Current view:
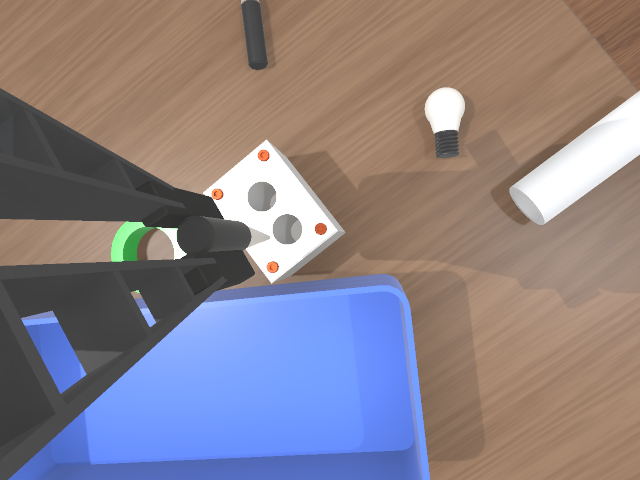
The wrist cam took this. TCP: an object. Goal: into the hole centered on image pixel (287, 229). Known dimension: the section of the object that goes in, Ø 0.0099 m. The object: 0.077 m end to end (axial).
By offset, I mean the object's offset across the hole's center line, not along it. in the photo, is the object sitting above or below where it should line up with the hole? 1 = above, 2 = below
2
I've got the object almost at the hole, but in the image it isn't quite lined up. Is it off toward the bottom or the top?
bottom
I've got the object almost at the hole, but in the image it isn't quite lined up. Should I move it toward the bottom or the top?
top
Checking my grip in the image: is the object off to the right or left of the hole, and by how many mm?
Left, 7 mm
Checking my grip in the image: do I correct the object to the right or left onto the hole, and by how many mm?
Right, 7 mm
